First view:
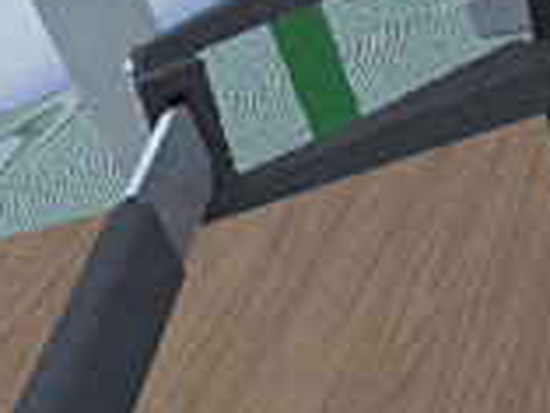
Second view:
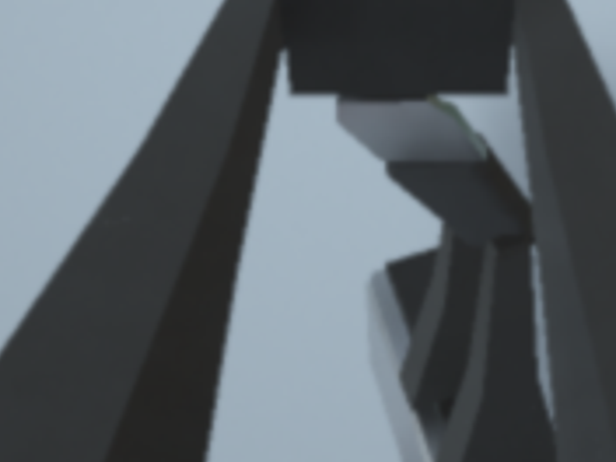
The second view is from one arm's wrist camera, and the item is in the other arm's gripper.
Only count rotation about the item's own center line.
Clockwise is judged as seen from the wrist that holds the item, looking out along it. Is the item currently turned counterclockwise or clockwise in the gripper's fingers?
Counterclockwise
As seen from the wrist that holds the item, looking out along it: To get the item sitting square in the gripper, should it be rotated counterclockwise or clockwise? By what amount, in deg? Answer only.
Clockwise, 28 degrees
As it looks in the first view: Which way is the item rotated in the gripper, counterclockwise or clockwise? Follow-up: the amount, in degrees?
Counterclockwise, 28 degrees
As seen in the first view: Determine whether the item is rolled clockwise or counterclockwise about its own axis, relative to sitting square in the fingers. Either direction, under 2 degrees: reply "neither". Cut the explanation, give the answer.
Counterclockwise
